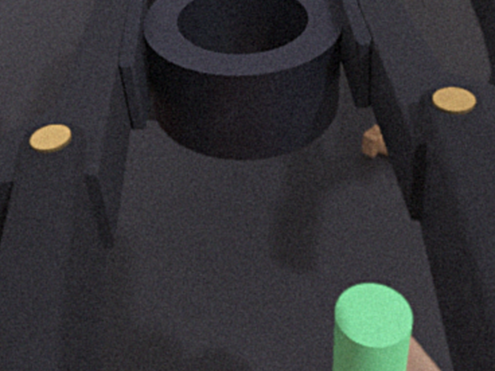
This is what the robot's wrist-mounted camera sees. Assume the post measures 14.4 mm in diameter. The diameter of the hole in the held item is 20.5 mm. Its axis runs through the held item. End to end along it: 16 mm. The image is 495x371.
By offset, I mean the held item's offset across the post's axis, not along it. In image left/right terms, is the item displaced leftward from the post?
Yes
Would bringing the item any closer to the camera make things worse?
No
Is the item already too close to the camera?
No
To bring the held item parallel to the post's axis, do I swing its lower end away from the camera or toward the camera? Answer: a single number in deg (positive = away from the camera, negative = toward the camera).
0
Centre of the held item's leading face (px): (245, 99)
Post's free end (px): (373, 314)
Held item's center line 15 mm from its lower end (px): (242, 23)
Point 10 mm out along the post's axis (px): (376, 279)
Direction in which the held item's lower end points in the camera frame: [0.05, 0.82, 0.57]
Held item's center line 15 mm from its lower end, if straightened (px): (241, 23)
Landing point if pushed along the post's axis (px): (256, 275)
